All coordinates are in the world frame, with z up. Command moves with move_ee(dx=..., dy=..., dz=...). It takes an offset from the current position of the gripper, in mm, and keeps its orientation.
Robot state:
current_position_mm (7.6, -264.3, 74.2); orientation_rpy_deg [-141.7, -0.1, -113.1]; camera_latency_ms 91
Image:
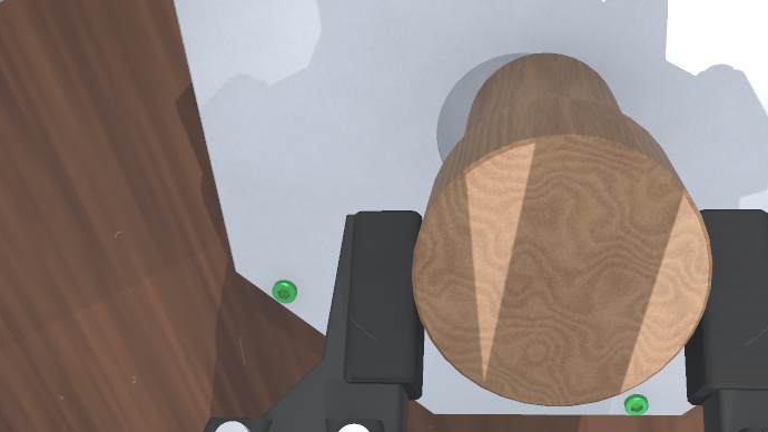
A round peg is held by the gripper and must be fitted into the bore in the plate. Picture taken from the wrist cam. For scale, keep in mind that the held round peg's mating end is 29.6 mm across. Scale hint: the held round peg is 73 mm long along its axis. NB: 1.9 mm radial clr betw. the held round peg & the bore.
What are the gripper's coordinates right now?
(7.6, -264.3, 74.2)
